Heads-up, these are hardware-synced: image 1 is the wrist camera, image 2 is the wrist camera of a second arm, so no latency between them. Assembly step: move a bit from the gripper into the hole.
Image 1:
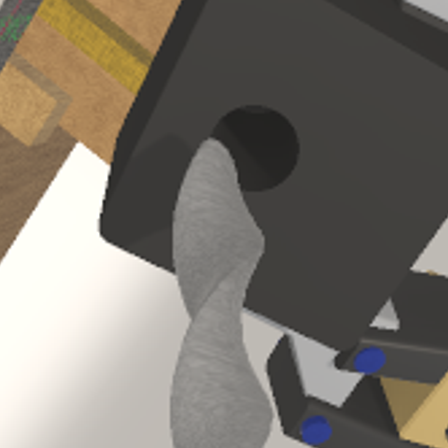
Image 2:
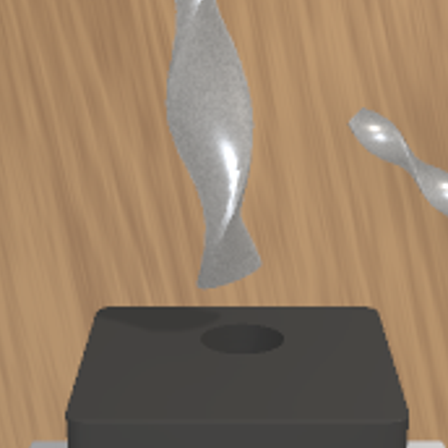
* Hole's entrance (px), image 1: (254, 149)
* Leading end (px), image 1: (217, 176)
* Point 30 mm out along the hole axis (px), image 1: (247, 294)
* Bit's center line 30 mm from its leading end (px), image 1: (221, 370)
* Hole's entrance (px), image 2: (242, 338)
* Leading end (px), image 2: (229, 274)
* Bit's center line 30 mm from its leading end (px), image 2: (198, 21)
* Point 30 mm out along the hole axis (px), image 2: (242, 85)
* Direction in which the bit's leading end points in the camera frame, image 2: [0.11, 0.81, 0.58]
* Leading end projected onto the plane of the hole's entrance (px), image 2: (229, 328)
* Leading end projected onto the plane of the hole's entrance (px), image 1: (220, 146)

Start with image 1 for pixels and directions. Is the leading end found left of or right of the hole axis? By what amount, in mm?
Left, 4 mm

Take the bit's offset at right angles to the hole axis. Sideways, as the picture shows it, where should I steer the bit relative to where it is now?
Further right

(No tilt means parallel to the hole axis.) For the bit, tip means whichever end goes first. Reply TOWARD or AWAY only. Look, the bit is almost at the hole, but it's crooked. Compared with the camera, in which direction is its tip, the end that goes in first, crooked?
TOWARD

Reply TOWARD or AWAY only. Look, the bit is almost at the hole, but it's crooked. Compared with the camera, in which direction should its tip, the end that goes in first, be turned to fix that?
AWAY

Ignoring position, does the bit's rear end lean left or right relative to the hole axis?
Right

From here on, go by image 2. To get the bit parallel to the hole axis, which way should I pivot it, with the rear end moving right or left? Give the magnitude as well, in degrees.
Right, 6°

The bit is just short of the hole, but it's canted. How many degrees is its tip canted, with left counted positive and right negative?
-6°
